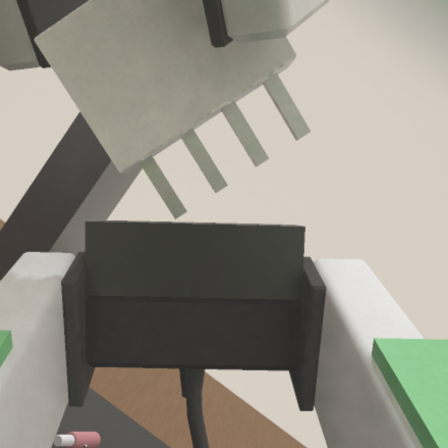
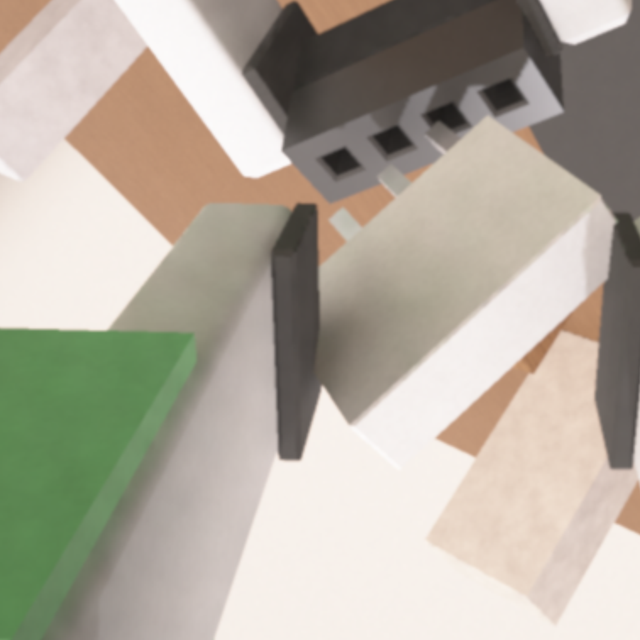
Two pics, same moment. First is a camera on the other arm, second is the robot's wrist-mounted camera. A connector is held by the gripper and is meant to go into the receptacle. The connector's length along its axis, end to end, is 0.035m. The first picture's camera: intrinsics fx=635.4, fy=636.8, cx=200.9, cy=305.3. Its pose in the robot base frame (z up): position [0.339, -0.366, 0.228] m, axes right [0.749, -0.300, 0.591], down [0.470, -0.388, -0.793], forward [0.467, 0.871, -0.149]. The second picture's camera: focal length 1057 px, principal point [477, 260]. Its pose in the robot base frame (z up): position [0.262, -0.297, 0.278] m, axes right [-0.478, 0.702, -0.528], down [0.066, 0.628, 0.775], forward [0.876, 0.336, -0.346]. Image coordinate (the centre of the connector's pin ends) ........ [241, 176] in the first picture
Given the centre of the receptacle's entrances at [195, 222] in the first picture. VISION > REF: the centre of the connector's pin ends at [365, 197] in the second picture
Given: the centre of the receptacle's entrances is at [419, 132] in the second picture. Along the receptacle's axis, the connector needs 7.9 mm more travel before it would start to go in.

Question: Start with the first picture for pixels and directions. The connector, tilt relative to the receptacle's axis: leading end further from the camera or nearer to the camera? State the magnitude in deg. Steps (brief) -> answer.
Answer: If it were straight, the connector would be seen about 93° from end-on
It's seen about 89° from end-on
Its back end leans 93 - 89 = 4° nearer to the camera, so its leading end points further from the camera
Answer: 4 deg further
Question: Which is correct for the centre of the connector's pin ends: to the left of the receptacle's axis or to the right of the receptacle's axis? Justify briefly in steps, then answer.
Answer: Leading end at [241, 176], receptacle at [195, 222]
Gap along the axis ≈ 7.9 mm
Pushed straight in, it lands at [240, 223]
Its miss has a component of 45.0 px to the right
Scale that way ≈ 5.94 px/mm
Offset = 45.0 / 5.94 = 7.6 mm
Answer: right
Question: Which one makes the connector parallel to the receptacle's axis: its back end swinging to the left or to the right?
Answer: right
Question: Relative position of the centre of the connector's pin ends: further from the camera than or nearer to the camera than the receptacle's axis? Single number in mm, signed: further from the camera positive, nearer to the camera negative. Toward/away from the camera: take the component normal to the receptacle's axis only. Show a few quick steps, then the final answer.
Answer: The first picture: leading end at [241, 176], receptacle at [195, 222]
The second picture: leading end at [365, 197], receptacle at [419, 132]
Let g be the gap along the axis, d the offset away from the first picture's camera, and s the offset to the right in the first picture
s ≈ 7.6 mm
In the first picture it looks 7.9 mm out along the axis: 1.0 g + 0.02 d = 7.9
In the second picture it looks 8.7 mm out along the axis: 0.67 g + 0.63 d + 0.4 s = 8.7
Solving: g = 7.9 mm, d = 0.6 mm
Answer: 0.6
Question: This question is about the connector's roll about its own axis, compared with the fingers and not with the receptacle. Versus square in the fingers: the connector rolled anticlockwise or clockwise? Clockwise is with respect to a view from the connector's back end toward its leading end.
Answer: anticlockwise
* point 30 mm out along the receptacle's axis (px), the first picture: [199, 34]
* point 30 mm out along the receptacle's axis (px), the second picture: [405, 319]
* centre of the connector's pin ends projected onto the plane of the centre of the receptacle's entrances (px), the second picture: [370, 154]
